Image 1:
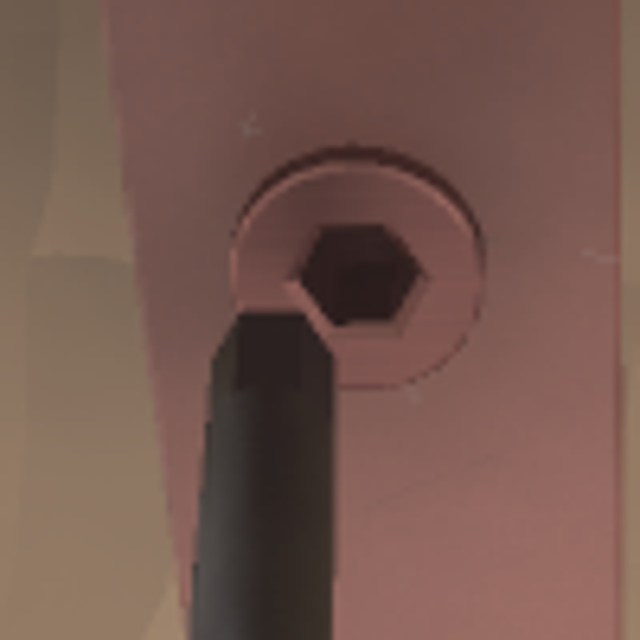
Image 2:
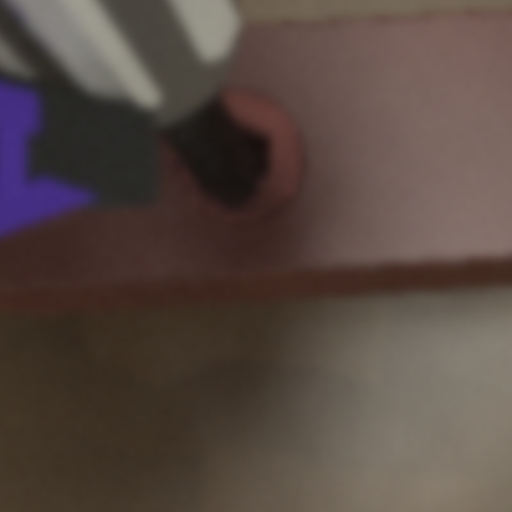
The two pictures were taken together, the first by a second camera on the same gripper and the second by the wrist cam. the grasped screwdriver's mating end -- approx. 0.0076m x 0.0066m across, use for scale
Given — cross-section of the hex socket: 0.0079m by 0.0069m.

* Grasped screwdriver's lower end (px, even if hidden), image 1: (274, 355)
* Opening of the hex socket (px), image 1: (357, 283)
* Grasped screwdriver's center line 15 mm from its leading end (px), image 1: (267, 487)
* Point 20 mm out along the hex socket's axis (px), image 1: (339, 449)
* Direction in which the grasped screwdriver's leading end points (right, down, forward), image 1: [-0.06, -0.61, 0.79]
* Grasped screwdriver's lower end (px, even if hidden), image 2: (232, 179)
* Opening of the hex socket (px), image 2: (237, 154)
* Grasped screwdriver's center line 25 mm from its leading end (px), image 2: (196, 123)
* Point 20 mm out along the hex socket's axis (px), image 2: (212, 119)
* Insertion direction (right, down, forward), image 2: [-0.03, -0.01, 1.00]
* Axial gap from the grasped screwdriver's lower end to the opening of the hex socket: 8.6 mm
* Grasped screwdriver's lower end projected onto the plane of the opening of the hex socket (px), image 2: (242, 191)
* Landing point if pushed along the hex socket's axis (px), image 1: (284, 287)

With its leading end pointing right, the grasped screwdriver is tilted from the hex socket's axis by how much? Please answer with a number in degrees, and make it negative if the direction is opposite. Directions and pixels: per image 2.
0

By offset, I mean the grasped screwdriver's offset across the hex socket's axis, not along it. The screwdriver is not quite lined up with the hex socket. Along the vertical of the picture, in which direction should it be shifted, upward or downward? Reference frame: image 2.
Upward

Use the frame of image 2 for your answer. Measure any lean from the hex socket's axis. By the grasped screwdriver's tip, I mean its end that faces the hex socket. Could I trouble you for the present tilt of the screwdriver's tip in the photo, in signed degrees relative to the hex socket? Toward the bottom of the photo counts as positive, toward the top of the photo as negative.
+3°

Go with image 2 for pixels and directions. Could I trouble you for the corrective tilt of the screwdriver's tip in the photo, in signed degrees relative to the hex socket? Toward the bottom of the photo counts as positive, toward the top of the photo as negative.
-3°

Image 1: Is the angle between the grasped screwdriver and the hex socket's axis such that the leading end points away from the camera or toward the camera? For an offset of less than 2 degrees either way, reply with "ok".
ok

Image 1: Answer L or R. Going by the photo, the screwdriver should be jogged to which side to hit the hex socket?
R

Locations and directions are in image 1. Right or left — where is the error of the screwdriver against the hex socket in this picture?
Left
